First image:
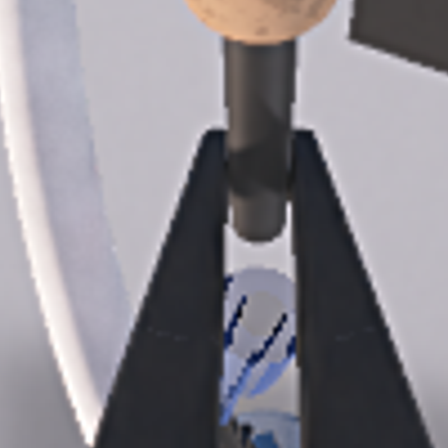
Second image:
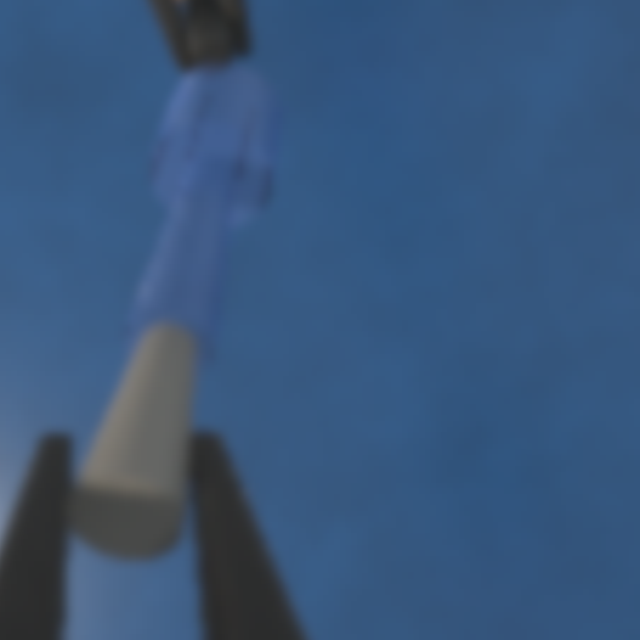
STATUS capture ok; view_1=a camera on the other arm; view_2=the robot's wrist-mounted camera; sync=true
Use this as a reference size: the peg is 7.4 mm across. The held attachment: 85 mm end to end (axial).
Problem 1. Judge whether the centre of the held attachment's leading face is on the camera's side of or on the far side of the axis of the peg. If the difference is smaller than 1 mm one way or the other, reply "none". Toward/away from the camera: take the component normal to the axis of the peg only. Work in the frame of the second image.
camera's side
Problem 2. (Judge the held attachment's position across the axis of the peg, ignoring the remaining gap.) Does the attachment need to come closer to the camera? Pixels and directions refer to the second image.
No.
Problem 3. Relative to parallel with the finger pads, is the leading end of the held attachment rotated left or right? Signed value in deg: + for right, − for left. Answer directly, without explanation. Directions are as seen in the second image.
+10
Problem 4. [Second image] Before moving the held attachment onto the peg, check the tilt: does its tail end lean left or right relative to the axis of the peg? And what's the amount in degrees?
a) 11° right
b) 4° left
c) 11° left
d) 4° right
c
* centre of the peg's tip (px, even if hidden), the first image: (258, 220)
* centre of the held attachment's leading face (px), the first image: (261, 313)
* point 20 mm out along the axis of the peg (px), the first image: (257, 277)
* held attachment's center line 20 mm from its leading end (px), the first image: (239, 352)
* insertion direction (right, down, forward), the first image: [0.00, -0.63, -0.78]
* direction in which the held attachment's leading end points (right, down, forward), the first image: [0.19, -0.62, -0.76]
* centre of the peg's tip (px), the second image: (212, 56)
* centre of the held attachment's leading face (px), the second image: (226, 113)
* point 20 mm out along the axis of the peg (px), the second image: (221, 102)
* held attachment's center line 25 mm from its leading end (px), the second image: (206, 196)
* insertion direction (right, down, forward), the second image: [-0.01, -0.50, 0.87]
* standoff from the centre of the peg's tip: 29.8 mm
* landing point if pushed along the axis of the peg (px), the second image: (213, 43)
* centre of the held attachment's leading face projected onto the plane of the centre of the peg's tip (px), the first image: (263, 236)
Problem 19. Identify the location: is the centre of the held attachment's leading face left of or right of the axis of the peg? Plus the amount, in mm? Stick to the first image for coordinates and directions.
0.7 mm right
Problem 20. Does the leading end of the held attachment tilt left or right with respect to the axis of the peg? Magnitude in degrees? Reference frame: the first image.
11° right
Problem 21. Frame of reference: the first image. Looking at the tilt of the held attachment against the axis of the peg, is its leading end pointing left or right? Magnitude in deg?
11° right
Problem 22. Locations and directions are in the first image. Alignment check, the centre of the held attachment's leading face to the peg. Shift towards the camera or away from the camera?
away
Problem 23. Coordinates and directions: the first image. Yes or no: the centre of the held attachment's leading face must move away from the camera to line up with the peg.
yes
